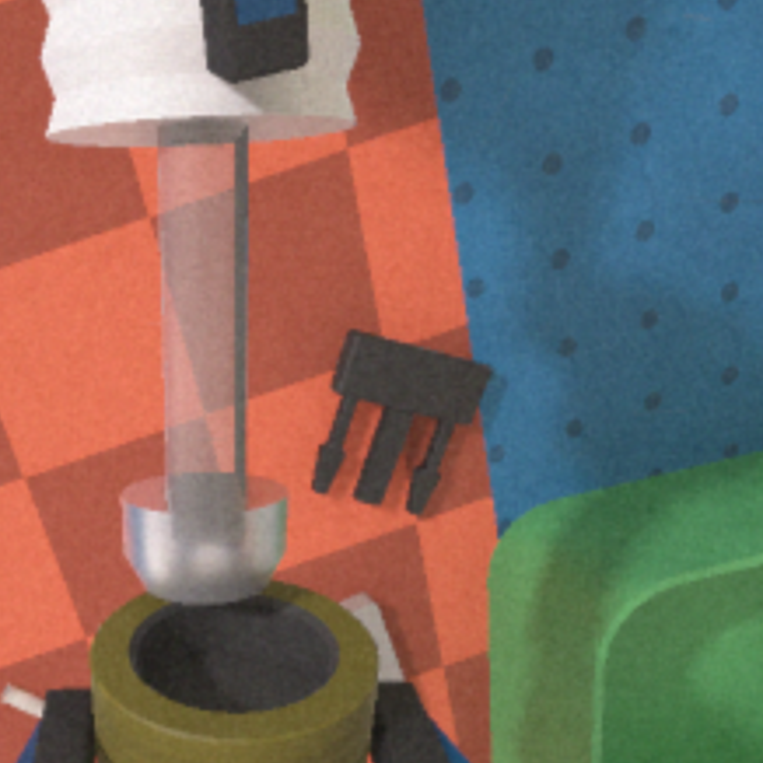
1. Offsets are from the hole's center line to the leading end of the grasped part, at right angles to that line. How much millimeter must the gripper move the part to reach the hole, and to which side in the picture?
3.5 mm to the right
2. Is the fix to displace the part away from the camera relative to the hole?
No
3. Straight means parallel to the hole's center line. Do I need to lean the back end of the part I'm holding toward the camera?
Yes.
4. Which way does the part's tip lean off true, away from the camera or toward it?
Toward
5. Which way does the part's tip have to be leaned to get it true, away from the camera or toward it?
Away
